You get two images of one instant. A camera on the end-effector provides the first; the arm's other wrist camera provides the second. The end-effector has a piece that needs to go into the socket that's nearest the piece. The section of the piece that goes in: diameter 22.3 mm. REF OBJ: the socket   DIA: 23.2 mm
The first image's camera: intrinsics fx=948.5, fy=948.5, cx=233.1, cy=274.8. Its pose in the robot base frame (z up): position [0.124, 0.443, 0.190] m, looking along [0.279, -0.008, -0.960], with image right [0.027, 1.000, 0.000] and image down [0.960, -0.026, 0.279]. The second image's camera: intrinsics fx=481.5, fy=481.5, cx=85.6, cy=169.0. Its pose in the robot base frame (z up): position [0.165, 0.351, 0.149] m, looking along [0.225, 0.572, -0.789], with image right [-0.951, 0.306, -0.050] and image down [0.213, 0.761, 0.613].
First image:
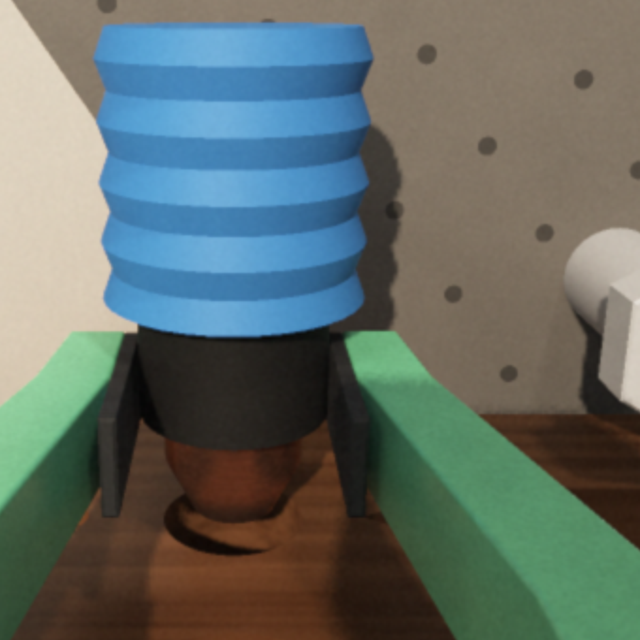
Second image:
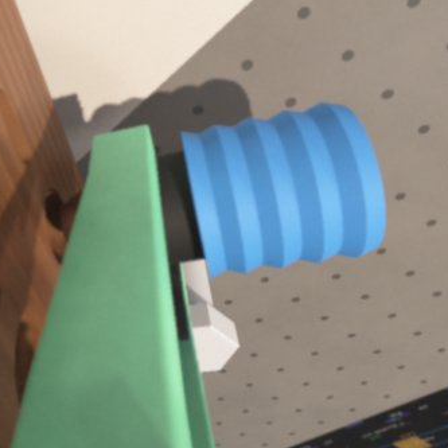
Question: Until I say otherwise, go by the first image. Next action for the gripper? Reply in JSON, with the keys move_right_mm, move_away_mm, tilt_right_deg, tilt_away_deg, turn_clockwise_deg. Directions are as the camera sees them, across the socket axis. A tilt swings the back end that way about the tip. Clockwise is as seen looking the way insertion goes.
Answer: {"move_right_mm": -0.1, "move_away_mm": 0.3, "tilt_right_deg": 0, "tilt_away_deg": 0, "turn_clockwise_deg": 0}
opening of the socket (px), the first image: [233, 517]
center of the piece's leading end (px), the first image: [233, 502]
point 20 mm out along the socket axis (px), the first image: [233, 406]
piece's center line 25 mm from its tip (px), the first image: [233, 361]
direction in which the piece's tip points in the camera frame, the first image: [0.00, 0.96, 0.28]
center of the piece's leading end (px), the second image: [68, 226]
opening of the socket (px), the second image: [58, 227]
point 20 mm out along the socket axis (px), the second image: [125, 215]
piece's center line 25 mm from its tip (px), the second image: [153, 211]
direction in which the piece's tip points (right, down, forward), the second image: [-0.96, 0.19, 0.21]
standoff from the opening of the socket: 2.9 mm
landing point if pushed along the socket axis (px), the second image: [58, 227]
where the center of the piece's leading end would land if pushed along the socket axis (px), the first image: [233, 518]
